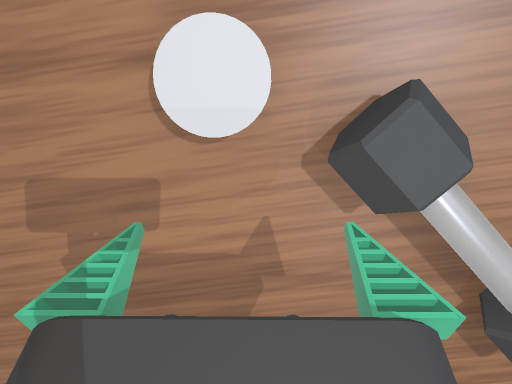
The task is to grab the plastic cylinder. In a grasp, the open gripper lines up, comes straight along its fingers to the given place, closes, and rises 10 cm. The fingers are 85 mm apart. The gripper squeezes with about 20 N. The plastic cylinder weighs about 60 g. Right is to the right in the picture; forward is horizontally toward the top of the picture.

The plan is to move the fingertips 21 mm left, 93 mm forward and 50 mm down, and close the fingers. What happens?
The fingers miss it, and close on air.
